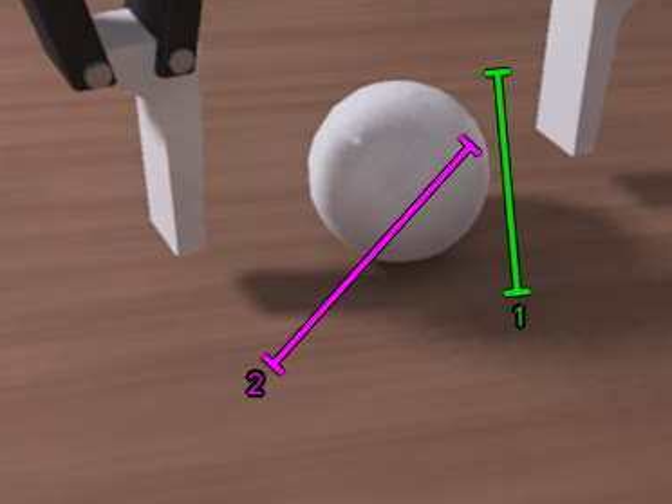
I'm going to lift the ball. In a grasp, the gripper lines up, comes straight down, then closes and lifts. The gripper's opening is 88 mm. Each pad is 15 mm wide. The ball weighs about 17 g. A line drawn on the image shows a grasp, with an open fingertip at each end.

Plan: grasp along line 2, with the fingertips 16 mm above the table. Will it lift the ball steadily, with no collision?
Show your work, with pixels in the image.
Open fingertips: [273, 364] and [470, 145]
Way in: clear.
The fingers overlap it by 22 mm from their tips.
Width at the pads: 37 mm
Once gripped, the pads press on it head-on.
Weight: about 17 g
Center of mass: [398, 171], 7 mm horizontally from the middle of where it's gripped
The pads can hold that.
Answer: Yes
